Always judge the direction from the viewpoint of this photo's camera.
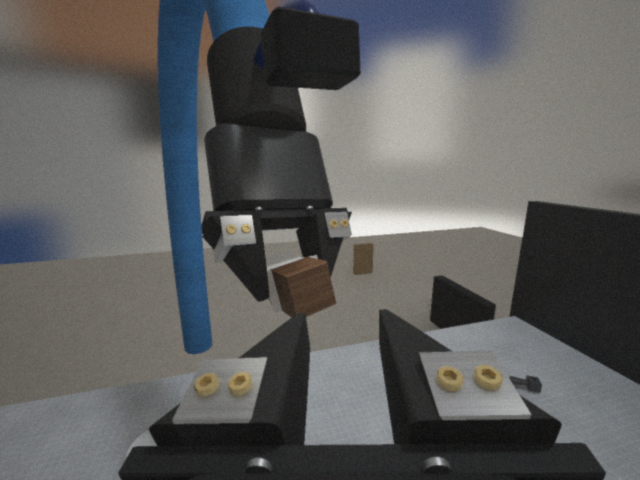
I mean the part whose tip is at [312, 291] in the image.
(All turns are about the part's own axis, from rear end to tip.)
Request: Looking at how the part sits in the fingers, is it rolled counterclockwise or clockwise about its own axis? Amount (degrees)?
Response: 12° counterclockwise
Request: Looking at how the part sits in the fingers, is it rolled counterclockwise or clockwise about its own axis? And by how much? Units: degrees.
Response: 12° counterclockwise
